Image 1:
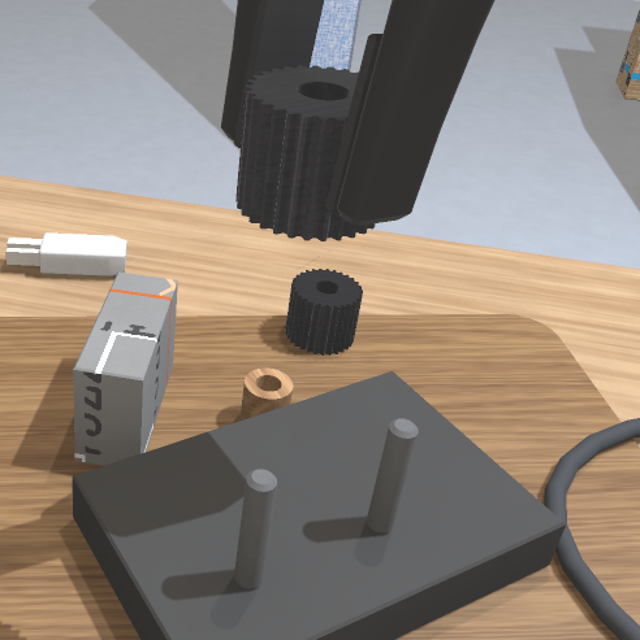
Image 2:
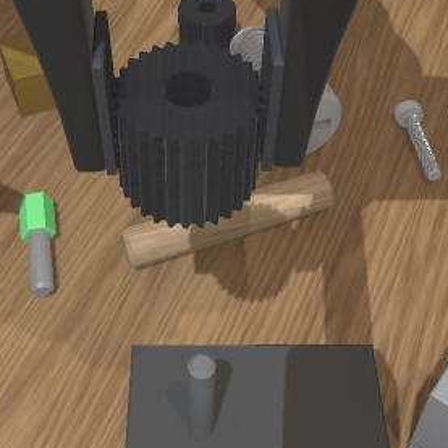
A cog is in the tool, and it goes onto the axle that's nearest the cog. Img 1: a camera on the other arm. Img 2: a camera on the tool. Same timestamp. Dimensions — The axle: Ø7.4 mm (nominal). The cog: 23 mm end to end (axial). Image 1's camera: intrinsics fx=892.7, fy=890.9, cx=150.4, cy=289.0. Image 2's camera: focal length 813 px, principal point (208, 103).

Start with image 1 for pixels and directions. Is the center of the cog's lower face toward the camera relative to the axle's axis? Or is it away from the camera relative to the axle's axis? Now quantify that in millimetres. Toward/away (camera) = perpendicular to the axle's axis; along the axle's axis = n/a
2.3 mm toward

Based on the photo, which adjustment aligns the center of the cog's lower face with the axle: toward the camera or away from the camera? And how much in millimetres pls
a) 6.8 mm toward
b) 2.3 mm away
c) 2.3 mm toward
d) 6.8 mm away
b

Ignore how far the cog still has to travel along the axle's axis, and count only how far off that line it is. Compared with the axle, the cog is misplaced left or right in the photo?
Right

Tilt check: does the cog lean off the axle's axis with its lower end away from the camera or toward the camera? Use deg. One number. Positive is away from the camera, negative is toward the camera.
-1
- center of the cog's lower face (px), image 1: (307, 205)
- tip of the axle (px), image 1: (262, 476)
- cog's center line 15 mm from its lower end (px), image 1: (317, 132)
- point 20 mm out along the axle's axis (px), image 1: (271, 413)
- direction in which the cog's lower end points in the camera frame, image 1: [-0.03, 0.84, 0.54]
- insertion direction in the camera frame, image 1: [-0.03, 0.83, 0.55]
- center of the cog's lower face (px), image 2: (188, 173)
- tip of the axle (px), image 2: (201, 363)
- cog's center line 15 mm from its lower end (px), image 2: (188, 119)
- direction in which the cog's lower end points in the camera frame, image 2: [-0.02, 0.72, 0.70]
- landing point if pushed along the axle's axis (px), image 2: (191, 362)
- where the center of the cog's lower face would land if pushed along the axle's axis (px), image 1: (267, 484)
